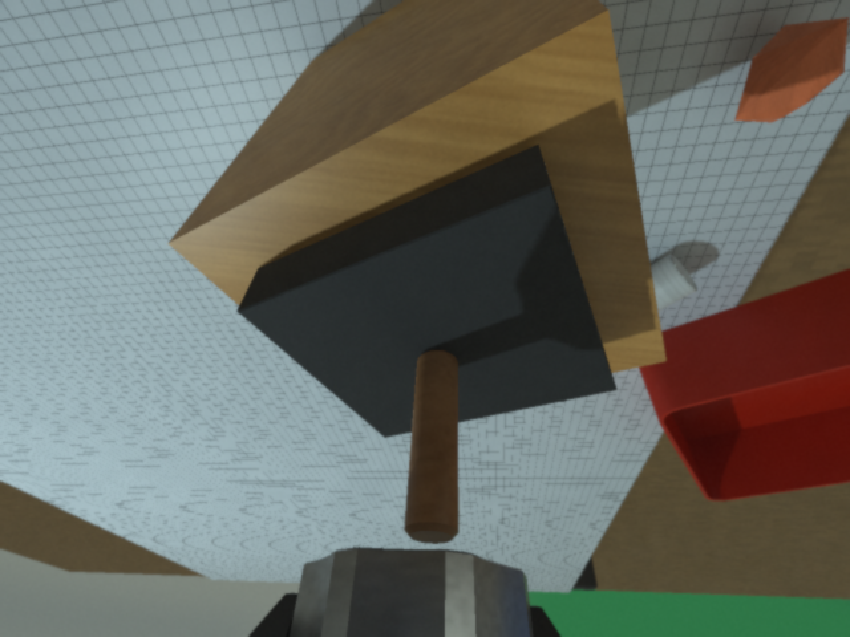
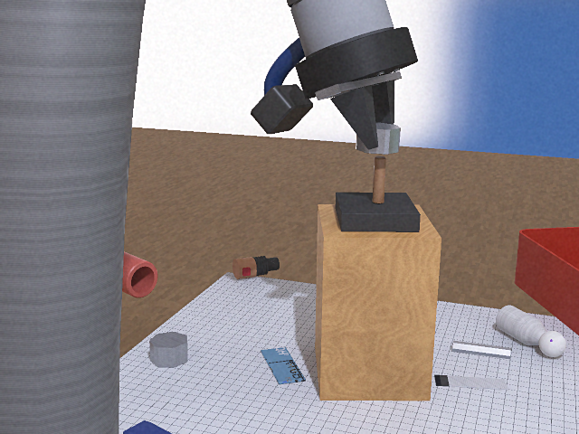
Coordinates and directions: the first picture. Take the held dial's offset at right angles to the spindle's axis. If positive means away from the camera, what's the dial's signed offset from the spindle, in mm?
-2 mm

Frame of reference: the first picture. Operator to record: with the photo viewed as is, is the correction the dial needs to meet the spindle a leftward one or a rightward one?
Rightward

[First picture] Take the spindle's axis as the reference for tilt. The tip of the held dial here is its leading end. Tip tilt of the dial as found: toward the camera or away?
As found, the tip is tilted 2° toward the camera.

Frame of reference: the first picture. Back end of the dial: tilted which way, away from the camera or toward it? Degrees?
Away from the camera, 2°

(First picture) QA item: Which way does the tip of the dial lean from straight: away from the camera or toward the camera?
The tip leans 2° toward the camera.
